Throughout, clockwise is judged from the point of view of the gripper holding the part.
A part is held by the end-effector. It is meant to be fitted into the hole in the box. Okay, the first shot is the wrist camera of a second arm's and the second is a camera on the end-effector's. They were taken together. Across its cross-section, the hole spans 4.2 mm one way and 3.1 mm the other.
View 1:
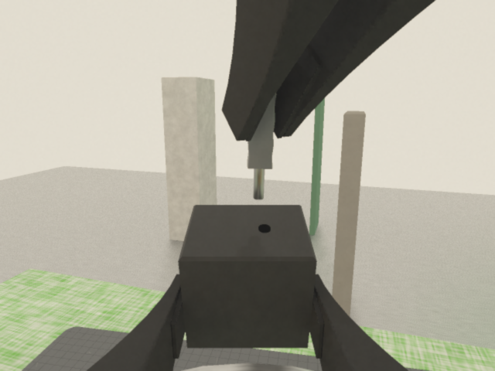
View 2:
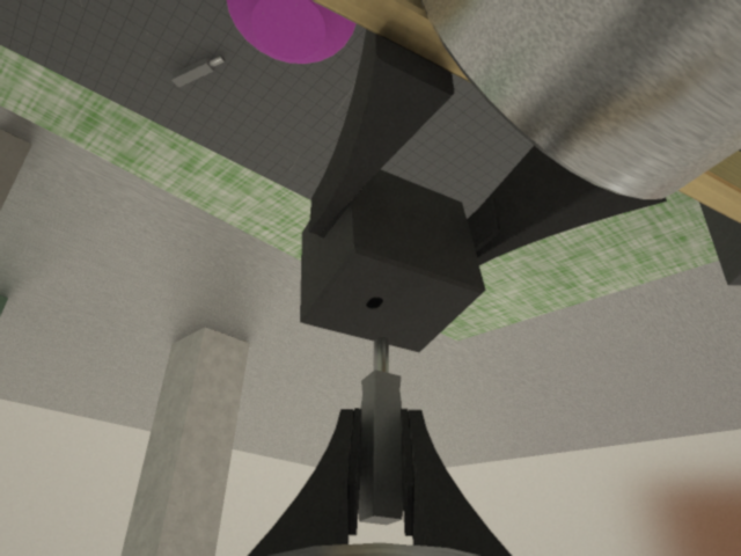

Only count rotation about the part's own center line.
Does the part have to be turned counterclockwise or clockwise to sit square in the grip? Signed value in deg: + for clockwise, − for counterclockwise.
-28.3
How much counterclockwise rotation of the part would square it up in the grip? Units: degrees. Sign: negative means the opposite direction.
+28.3
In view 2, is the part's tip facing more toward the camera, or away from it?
Away
